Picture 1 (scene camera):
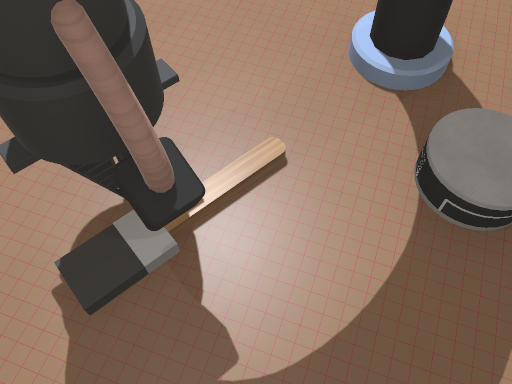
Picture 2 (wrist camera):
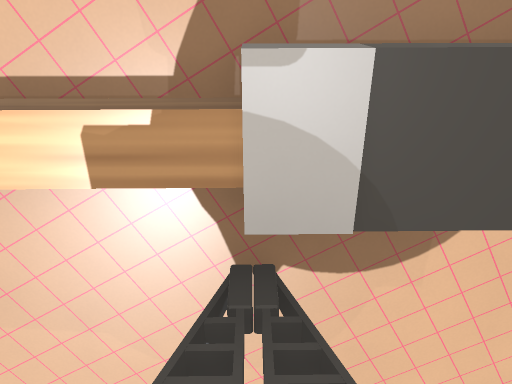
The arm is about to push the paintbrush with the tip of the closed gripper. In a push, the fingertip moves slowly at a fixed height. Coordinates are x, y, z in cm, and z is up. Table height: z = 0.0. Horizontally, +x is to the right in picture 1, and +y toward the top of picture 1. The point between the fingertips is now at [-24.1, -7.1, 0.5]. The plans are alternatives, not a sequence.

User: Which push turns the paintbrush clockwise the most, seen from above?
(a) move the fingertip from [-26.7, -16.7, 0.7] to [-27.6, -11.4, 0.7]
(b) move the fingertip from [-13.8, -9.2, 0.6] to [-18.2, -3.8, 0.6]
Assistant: (a)

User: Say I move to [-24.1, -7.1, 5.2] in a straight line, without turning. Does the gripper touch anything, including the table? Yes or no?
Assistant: No

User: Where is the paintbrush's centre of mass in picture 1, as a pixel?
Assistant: [166, 224]

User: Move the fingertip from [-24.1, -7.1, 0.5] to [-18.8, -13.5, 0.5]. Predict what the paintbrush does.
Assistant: It slides, and turns counterclockwise by about 35° (seen from above).

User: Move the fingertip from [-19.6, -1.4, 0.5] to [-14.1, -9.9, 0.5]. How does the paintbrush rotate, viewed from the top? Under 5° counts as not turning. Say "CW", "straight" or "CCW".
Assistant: CW

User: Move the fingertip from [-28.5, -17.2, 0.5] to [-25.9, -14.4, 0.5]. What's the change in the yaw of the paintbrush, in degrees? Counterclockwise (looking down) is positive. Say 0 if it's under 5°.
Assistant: 0

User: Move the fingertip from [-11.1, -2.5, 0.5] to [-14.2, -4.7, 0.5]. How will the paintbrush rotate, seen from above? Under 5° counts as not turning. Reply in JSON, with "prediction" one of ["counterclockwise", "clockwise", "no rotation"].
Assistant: {"prediction": "no rotation"}

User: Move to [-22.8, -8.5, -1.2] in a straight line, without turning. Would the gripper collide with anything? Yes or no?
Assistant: Yes

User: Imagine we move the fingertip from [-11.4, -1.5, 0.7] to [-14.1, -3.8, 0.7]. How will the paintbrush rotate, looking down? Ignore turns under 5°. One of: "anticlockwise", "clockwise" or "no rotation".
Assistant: no rotation

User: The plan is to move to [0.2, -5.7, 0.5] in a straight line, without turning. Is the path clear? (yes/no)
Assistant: no
